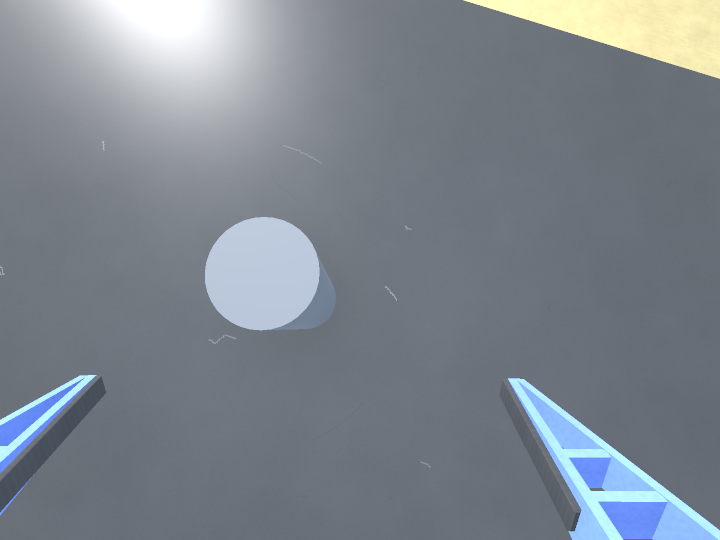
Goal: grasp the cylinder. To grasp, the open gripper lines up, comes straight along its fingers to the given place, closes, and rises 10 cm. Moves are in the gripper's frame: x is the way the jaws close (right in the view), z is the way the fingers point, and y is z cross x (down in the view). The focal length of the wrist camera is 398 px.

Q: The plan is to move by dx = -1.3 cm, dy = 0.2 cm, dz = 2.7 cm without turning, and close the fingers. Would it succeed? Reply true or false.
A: false

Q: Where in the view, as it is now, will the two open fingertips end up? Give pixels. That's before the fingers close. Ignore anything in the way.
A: [118, 325] and [418, 328]

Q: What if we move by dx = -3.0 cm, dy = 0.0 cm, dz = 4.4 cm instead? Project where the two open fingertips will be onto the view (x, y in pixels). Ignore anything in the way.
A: [89, 290] and [352, 293]

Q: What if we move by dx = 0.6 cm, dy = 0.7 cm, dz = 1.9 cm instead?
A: [178, 359] and [495, 362]
